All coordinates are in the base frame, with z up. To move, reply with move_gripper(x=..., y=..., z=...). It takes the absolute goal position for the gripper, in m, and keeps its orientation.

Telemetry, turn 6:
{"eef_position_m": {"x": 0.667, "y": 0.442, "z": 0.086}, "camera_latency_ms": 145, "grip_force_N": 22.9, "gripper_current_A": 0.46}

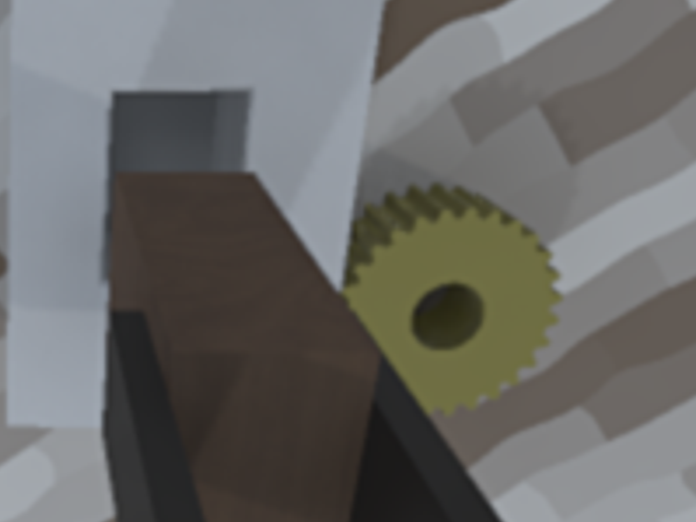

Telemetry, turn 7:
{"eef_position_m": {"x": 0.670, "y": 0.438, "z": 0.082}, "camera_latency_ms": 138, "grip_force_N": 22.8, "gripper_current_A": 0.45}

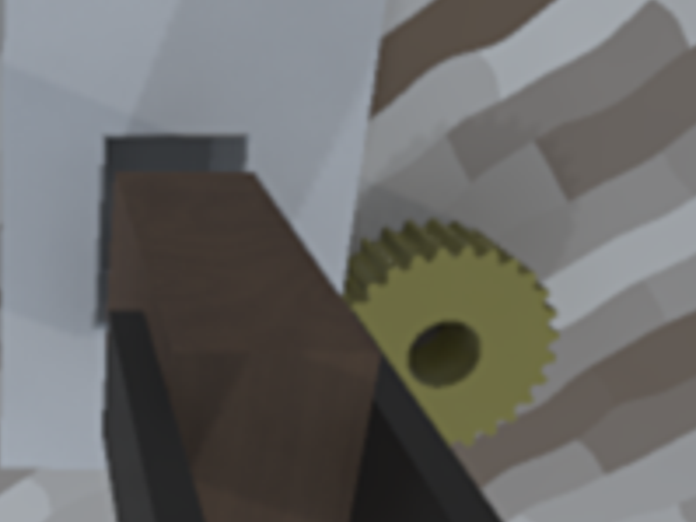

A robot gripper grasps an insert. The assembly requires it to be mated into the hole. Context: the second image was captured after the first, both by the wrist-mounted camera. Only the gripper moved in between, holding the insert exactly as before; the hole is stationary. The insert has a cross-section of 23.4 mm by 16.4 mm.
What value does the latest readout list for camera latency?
138 ms
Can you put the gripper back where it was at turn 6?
move_gripper(x=0.667, y=0.442, z=0.086)
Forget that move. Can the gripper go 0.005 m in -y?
move_gripper(x=0.670, y=0.433, z=0.082)
